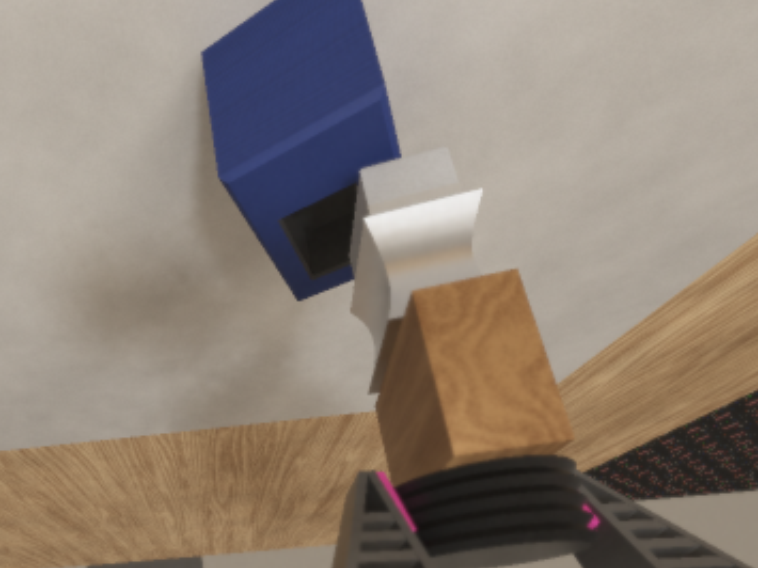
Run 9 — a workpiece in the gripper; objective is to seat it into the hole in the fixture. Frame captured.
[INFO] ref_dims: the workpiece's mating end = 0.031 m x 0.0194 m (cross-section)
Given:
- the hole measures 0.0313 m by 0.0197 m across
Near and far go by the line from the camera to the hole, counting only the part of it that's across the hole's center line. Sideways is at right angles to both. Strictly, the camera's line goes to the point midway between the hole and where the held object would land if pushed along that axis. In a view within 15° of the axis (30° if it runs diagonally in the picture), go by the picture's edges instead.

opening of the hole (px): (331, 237)
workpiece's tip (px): (391, 203)
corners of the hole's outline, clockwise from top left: (282, 220), (353, 186), (376, 252), (313, 278)
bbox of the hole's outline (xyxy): [282, 186, 376, 278]
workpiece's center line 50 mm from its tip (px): (434, 369)
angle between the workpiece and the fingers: 24°
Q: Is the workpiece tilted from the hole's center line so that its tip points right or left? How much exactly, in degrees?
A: 0°
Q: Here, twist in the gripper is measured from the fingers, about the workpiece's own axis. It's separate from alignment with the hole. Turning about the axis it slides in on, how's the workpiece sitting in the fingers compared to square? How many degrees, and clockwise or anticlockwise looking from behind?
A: 21 degrees anticlockwise
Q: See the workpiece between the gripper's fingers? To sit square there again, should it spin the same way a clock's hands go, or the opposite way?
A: It should spin the same way as a clock's hands, by 21°.
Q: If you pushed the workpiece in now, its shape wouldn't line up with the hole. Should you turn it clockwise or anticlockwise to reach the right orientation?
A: Turn it anticlockwise.
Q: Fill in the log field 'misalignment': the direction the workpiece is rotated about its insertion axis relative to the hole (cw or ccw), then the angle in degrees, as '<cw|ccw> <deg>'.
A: cw 17
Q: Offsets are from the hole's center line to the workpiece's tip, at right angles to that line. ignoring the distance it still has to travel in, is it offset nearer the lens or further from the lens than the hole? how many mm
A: nearer the lens, 10.1 mm
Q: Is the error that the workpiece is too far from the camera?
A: No
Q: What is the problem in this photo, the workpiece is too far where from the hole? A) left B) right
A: B
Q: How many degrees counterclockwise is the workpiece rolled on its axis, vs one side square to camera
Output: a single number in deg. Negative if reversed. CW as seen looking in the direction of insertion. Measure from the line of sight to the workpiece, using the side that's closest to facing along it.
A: -17
